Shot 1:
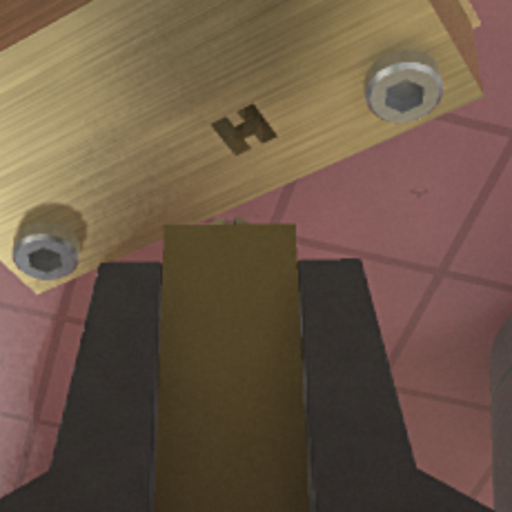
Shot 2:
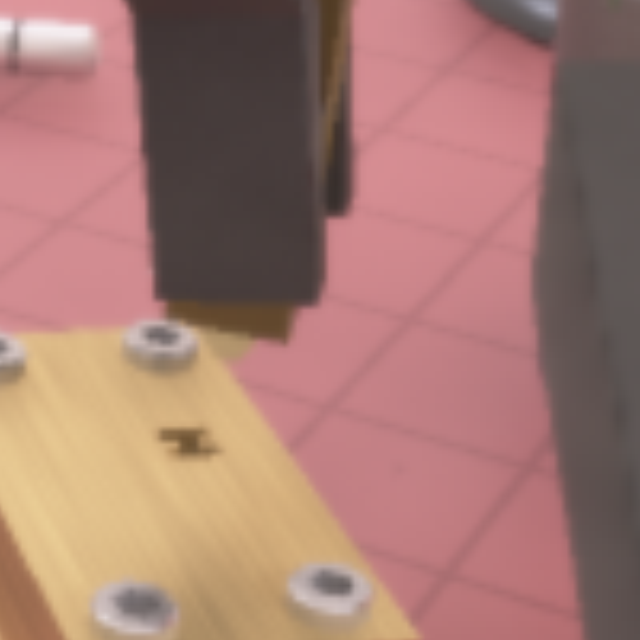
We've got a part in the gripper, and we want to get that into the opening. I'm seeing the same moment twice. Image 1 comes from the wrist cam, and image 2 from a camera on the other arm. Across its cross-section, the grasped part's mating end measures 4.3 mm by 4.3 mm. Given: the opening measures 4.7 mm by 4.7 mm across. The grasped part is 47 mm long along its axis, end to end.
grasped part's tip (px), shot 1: [229, 225]
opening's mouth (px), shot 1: [244, 130]
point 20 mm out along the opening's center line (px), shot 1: [247, 290]
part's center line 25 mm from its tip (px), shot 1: [231, 451]
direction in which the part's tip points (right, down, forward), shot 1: [0.02, -0.81, 0.59]
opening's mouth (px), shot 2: [188, 442]
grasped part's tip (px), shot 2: [228, 354]
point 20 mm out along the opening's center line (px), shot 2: [218, 233]
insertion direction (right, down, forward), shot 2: [-0.10, 0.87, 0.49]
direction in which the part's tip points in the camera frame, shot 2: [-0.10, 0.87, 0.49]
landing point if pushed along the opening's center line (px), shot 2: [213, 456]
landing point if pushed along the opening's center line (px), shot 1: [228, 150]

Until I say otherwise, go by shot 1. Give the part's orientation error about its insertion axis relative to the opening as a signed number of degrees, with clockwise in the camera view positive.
31°

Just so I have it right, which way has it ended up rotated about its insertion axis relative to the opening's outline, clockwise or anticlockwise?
Clockwise

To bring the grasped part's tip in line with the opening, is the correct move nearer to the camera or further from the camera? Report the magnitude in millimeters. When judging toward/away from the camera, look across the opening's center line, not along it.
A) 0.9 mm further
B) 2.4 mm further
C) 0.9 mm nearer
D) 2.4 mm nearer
D

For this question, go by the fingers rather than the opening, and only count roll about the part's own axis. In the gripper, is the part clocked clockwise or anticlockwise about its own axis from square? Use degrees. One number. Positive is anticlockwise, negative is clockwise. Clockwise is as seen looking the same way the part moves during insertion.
0

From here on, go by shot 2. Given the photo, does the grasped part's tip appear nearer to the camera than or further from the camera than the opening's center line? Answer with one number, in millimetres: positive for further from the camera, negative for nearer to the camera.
-1.7
